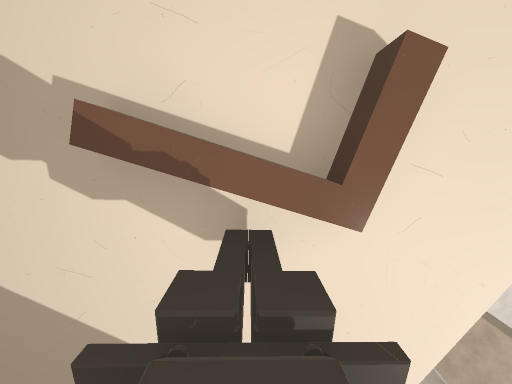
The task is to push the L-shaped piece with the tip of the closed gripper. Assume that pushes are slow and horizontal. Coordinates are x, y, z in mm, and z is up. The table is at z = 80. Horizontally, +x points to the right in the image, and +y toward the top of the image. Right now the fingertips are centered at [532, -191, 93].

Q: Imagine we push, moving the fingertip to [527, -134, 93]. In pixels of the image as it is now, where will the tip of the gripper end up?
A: [237, 157]

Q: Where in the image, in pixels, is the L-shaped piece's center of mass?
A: [279, 155]

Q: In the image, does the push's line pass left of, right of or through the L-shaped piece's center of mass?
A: Left of it

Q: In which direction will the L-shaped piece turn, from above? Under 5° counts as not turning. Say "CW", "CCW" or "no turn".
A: CW
